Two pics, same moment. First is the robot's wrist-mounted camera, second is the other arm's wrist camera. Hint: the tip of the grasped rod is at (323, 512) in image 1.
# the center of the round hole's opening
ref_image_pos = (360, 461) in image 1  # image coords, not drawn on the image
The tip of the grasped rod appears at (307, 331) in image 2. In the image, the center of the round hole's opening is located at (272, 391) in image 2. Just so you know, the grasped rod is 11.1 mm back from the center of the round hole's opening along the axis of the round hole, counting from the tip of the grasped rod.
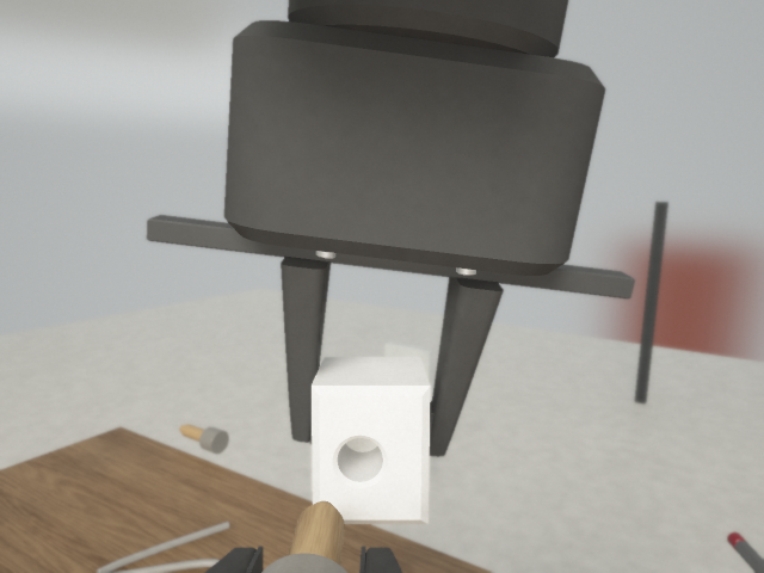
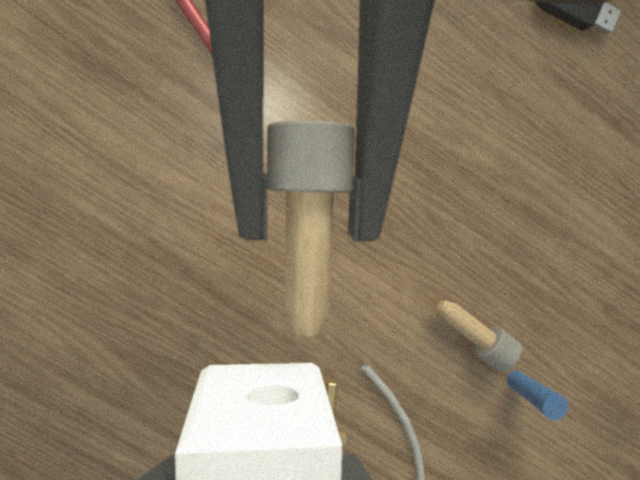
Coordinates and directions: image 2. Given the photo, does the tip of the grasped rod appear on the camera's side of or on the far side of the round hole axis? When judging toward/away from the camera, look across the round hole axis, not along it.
far side

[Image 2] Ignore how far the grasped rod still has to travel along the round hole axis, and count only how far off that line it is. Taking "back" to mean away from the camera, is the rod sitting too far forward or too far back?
too far back

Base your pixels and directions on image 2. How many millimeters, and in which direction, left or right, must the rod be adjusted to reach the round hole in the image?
8 mm, left

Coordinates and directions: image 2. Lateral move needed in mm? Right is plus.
-8 mm
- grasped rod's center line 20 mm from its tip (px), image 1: (314, 559)
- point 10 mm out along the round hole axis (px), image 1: (358, 478)
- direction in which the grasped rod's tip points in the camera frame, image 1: [-0.01, -0.11, 0.99]
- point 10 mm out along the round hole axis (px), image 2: (273, 349)
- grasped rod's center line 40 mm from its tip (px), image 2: (310, 164)
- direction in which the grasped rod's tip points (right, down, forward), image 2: [-0.02, 0.99, 0.15]
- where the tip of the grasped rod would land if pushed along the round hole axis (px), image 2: (306, 375)
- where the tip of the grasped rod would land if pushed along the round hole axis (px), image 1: (327, 491)
